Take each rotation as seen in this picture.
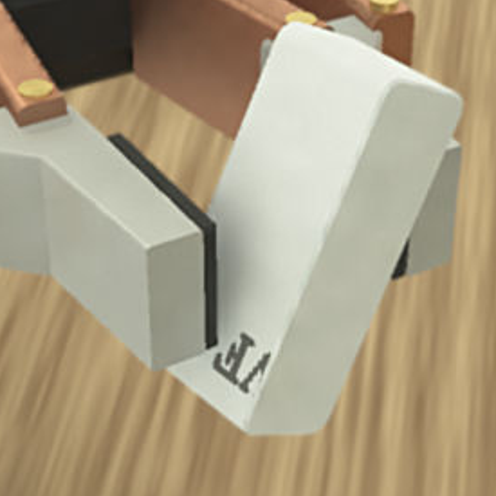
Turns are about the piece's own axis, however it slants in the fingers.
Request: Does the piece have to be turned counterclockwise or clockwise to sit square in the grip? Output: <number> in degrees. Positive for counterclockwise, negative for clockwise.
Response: 28.3
